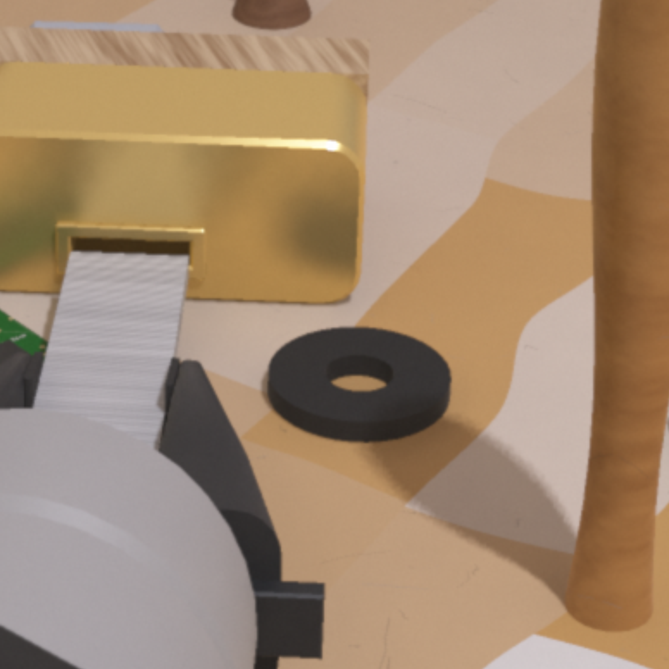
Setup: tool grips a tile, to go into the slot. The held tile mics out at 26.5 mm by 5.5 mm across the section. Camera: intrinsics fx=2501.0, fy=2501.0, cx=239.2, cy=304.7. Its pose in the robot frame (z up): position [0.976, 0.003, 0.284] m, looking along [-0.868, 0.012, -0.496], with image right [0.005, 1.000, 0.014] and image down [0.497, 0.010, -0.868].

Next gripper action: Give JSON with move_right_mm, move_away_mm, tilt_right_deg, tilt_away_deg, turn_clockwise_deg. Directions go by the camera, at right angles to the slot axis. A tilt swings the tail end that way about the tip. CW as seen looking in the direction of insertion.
{"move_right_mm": -0.3, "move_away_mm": -0.1, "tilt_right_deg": 0, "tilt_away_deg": 0, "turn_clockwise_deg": 0}

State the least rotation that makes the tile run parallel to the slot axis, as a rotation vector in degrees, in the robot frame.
[0, 0, 0]

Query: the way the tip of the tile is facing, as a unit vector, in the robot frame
[-1.00, 0.06, 0.00]

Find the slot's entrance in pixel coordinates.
(130, 252)

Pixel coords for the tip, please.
(129, 264)

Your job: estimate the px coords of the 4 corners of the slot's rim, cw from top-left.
(70, 238), (190, 243), (190, 267), (71, 262)

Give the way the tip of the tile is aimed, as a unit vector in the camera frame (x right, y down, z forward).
[0.06, -0.50, 0.87]

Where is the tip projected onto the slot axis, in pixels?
(128, 263)

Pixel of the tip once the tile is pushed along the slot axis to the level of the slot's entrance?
(131, 253)
